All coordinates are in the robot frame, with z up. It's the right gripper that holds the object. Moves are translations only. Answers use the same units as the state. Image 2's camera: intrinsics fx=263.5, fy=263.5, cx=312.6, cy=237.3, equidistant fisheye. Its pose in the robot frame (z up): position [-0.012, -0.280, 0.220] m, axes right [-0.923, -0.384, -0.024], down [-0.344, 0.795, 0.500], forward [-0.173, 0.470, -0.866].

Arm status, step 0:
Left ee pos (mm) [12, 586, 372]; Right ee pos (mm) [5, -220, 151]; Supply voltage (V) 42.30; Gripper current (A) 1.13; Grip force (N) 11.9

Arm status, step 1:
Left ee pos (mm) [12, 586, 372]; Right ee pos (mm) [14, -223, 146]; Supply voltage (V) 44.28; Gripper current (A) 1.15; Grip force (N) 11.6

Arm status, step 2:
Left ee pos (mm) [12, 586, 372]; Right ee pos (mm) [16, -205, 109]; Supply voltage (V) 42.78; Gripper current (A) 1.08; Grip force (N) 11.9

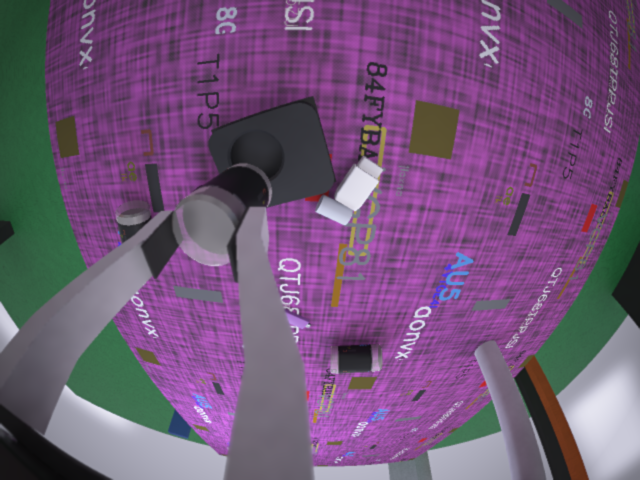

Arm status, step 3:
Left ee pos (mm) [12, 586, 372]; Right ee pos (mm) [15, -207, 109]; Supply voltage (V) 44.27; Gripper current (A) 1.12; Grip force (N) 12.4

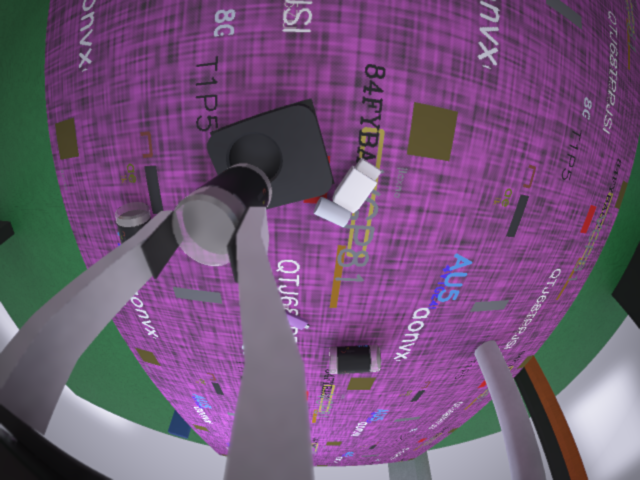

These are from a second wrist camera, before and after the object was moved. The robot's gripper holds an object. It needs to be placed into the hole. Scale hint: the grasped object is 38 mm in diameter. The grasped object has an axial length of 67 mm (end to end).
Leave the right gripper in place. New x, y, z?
[15, -207, 109]
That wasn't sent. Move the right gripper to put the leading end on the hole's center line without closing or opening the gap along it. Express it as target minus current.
[4, -10, 1]
